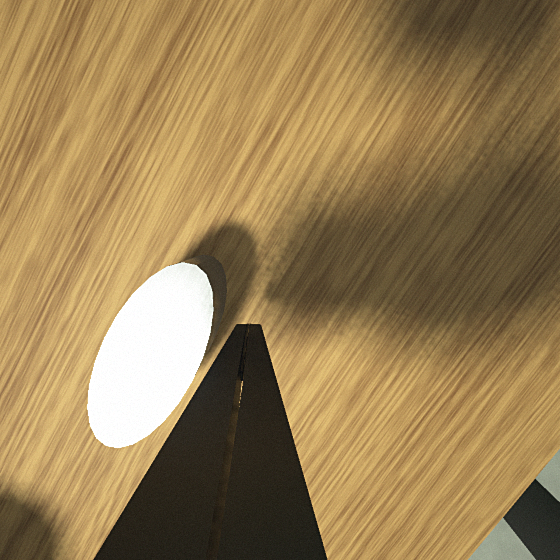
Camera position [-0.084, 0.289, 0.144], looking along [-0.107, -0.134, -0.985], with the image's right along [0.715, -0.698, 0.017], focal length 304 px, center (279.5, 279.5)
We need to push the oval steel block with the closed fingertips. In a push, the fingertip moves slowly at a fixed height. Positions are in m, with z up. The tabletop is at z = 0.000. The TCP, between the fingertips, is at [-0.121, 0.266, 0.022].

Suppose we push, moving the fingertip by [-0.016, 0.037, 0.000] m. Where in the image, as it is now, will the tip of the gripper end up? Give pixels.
[156, 292]

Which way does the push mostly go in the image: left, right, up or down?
left

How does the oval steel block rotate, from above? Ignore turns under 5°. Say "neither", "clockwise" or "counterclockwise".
counterclockwise

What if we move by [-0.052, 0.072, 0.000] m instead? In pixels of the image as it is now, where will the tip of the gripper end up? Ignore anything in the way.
[33, 291]
